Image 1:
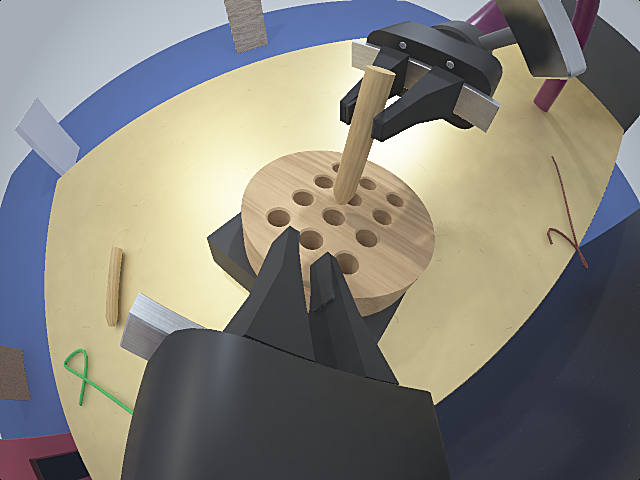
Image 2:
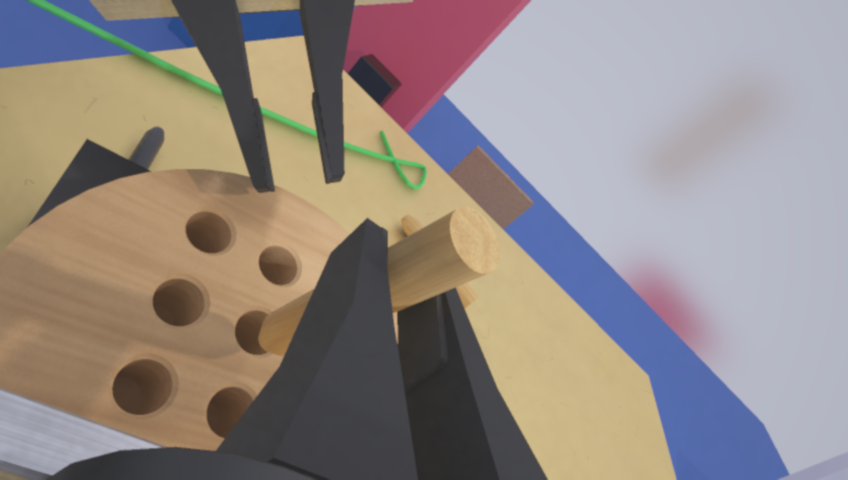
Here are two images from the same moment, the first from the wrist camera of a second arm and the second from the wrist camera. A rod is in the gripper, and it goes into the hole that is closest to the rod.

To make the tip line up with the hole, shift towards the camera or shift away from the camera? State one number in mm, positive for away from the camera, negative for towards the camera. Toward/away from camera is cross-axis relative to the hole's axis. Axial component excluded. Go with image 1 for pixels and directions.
-5.0
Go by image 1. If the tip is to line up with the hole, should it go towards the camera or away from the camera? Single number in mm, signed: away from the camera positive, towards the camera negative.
-5.0
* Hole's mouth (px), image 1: (334, 216)
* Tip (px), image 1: (341, 201)
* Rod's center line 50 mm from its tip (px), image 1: (361, 134)
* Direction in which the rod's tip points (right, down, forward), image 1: [-0.17, 0.61, 0.77]
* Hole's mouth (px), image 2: (258, 331)
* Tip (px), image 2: (270, 339)
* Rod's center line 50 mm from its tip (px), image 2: (364, 293)
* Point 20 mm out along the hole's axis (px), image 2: (288, 315)
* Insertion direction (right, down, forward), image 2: [-0.67, 0.35, 0.66]
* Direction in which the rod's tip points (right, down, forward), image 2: [-0.67, 0.35, 0.66]
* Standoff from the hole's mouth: 10.3 mm
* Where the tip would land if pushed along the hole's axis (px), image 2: (255, 346)
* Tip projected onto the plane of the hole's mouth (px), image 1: (337, 211)
